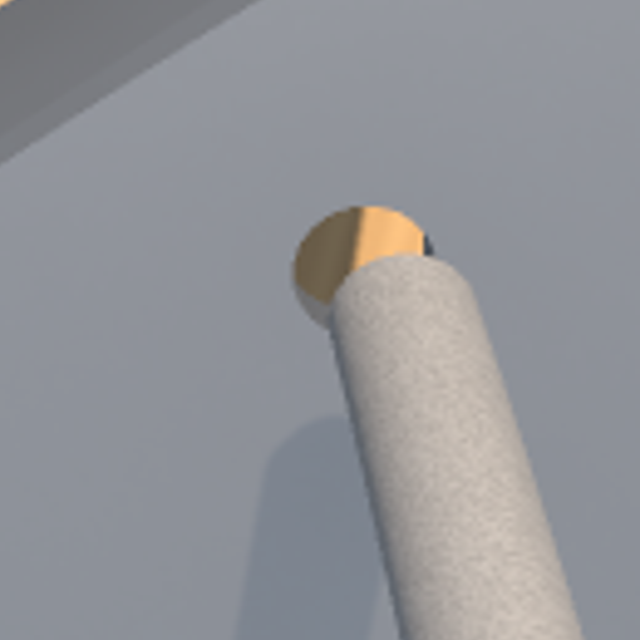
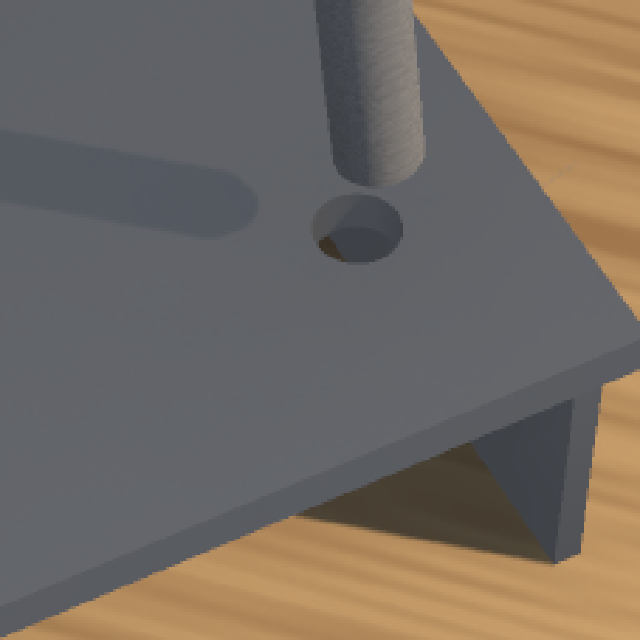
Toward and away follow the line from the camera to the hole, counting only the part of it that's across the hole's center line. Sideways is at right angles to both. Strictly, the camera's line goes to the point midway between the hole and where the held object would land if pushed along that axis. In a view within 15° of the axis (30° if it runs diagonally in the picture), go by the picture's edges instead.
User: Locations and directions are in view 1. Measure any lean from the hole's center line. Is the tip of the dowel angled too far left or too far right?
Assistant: Too far right
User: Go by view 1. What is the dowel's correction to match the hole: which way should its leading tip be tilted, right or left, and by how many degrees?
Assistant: Left, 3 degrees
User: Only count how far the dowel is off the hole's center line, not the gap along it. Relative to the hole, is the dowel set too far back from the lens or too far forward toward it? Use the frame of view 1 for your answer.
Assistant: Too far forward toward the lens, 2 mm.
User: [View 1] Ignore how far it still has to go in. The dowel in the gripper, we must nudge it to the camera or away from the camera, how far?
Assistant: Away from the camera, 2 mm.
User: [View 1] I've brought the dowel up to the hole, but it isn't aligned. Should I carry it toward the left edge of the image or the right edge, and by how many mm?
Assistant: The left edge, 1 mm
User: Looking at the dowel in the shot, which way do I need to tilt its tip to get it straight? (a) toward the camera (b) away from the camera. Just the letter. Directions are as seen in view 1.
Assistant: b
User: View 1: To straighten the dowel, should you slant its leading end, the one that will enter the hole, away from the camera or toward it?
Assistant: away
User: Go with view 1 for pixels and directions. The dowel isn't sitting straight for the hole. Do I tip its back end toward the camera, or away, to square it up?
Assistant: Toward
